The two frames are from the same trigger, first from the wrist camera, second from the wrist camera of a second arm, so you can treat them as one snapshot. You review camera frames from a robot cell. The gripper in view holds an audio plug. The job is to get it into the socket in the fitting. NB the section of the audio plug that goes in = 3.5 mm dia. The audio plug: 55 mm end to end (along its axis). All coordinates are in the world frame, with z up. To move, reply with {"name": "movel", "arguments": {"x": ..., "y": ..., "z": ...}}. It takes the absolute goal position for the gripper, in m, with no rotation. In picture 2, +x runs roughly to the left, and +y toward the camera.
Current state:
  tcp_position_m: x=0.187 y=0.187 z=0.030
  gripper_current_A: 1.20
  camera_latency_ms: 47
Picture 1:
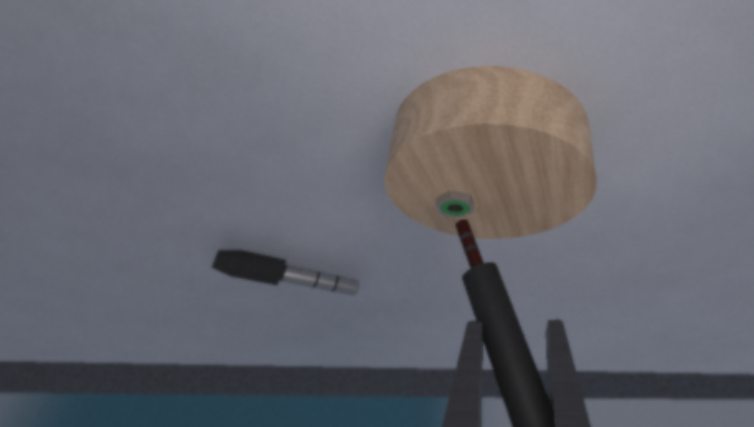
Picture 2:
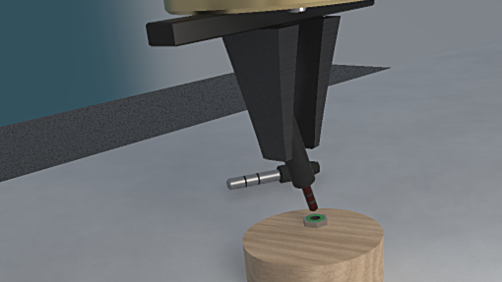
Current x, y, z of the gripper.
x=0.187 y=0.187 z=0.030
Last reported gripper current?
1.20 A
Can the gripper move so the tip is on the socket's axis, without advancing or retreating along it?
{"name": "movel", "arguments": {"x": 0.187, "y": 0.185, "z": 0.030}}
